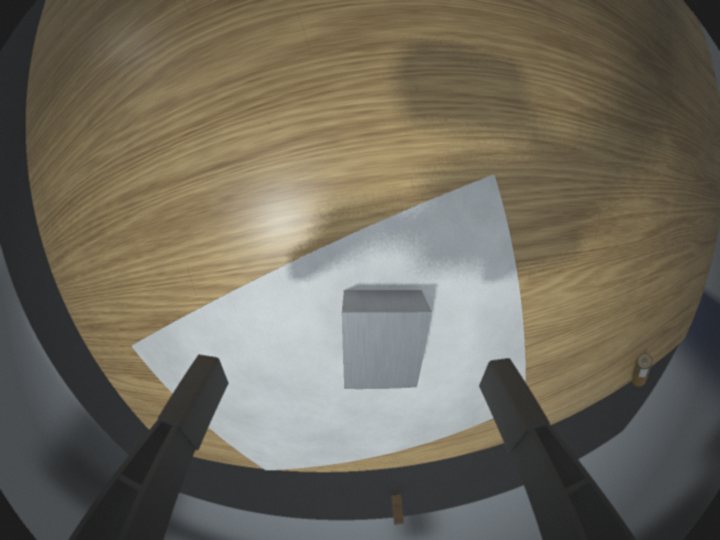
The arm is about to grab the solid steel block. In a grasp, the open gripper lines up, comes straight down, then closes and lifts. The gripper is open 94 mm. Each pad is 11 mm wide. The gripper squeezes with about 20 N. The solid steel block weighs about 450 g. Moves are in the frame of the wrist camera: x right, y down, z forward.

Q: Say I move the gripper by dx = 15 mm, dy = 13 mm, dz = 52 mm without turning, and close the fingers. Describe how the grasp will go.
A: The fingers miss it, and close on air.

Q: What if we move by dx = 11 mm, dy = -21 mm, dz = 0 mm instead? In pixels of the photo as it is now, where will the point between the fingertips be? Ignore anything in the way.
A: (388, 319)

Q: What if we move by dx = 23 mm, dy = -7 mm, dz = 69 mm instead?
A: (395, 320)
